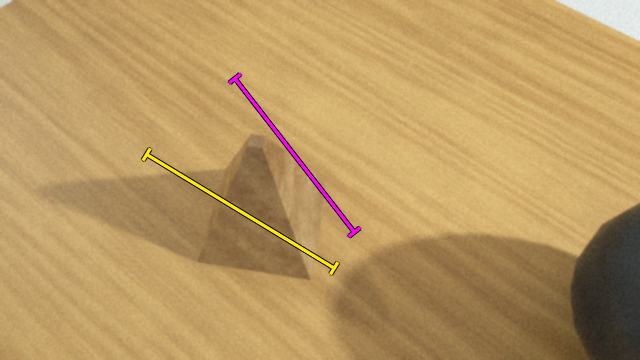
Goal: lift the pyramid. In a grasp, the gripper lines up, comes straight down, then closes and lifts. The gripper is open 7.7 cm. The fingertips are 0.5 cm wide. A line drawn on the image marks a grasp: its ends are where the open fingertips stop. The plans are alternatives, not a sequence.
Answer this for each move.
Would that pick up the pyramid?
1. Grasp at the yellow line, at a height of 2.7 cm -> No.
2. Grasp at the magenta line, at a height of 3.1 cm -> No.
